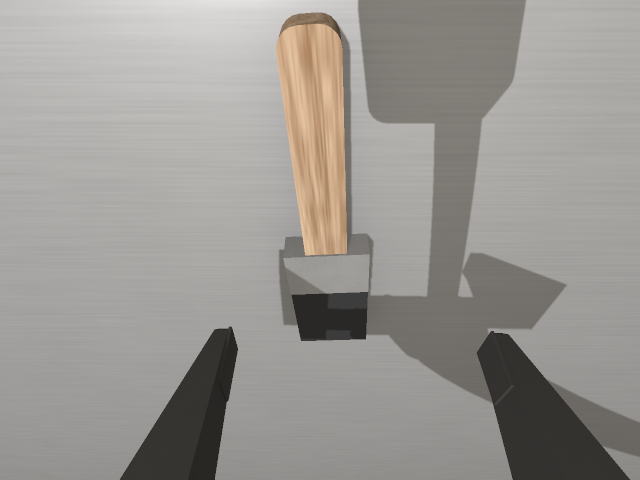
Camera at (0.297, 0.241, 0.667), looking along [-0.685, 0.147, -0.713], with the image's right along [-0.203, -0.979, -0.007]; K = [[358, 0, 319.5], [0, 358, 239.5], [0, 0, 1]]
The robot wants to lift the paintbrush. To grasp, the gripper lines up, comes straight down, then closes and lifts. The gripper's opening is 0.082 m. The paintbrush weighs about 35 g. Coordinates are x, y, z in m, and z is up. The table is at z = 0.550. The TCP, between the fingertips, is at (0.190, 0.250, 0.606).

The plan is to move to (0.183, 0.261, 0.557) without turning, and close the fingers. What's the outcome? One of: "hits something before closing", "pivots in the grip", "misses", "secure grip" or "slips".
secure grip

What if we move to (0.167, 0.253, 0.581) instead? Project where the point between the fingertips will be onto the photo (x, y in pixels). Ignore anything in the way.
(357, 316)

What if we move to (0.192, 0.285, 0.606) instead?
(258, 347)

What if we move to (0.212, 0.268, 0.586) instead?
(295, 258)

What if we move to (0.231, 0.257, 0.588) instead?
(315, 217)
